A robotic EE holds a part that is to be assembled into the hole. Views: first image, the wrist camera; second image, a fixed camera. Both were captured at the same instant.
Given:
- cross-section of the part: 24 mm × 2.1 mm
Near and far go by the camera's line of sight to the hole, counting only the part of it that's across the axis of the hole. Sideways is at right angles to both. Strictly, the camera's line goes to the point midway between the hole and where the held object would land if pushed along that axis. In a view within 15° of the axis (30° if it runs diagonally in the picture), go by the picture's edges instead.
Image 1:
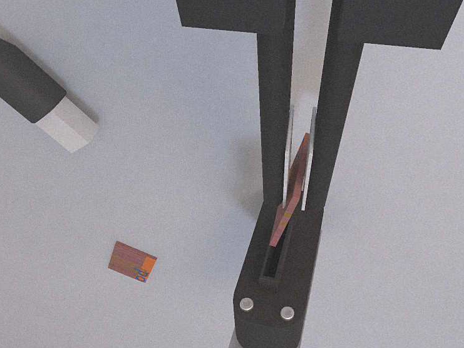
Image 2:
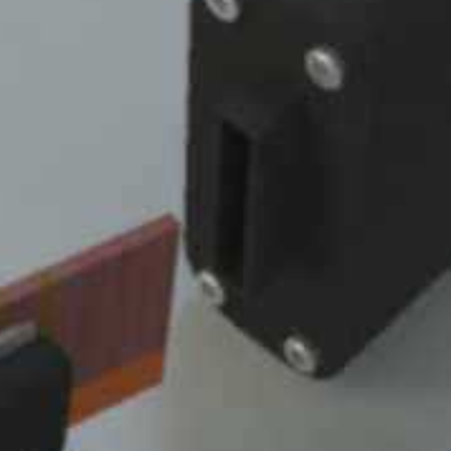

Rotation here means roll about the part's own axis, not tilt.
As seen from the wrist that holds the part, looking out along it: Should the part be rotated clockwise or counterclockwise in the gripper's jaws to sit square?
Counterclockwise

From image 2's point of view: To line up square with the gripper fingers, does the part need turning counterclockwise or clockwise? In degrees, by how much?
5.2° counterclockwise
